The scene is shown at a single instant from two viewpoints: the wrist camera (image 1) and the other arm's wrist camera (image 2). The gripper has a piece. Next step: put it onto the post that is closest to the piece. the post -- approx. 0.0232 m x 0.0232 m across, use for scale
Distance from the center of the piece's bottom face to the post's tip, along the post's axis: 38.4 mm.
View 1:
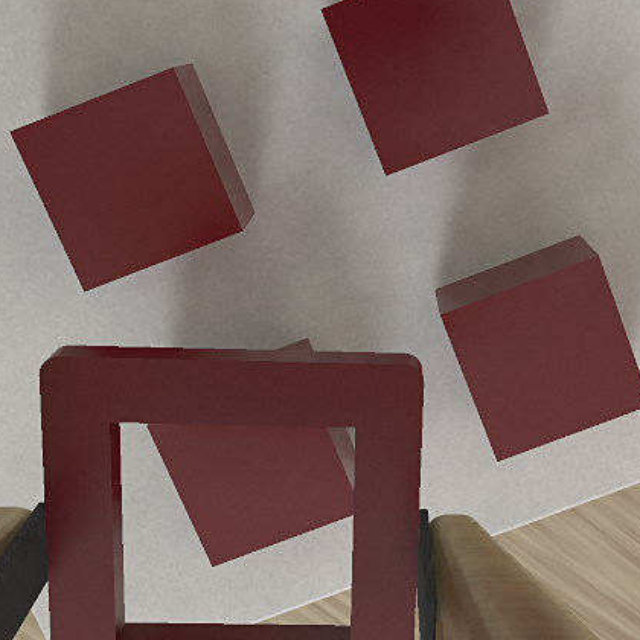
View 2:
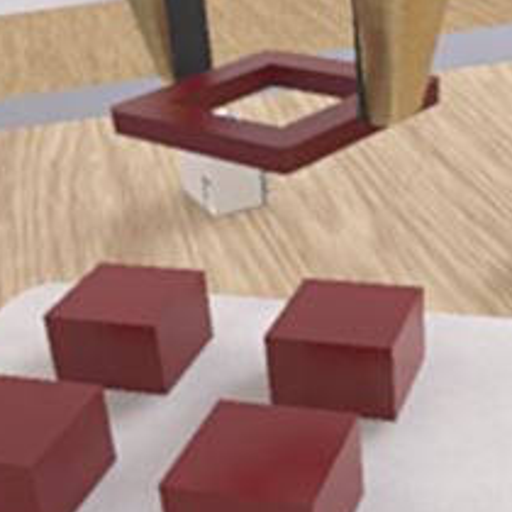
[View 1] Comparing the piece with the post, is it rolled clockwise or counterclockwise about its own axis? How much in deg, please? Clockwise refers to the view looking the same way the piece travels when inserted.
clockwise, 23°

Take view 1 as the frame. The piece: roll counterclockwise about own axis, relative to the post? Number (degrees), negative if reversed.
-23

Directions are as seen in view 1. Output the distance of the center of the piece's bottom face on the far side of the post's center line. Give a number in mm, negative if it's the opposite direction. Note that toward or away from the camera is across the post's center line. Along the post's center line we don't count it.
-10.8

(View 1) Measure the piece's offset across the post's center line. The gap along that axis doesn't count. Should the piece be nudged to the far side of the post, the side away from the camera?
Yes
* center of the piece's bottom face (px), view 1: (238, 519)
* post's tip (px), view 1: (255, 469)
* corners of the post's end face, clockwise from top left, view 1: (146, 425), (301, 367), (362, 511), (212, 567)
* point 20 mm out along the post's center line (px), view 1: (238, 532)
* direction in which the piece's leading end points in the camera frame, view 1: [-0.03, -0.22, 0.97]
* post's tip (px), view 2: (345, 310)
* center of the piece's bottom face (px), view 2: (277, 118)
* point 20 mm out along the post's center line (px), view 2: (338, 206)
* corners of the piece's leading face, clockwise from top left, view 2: (109, 134), (270, 71), (444, 102), (287, 178)
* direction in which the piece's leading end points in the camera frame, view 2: [0.07, 0.87, 0.49]
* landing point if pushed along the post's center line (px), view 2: (297, 331)
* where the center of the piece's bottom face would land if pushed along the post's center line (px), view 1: (272, 399)

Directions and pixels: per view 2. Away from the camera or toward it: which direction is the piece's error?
Toward the camera.

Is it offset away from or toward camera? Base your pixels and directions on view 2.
Toward
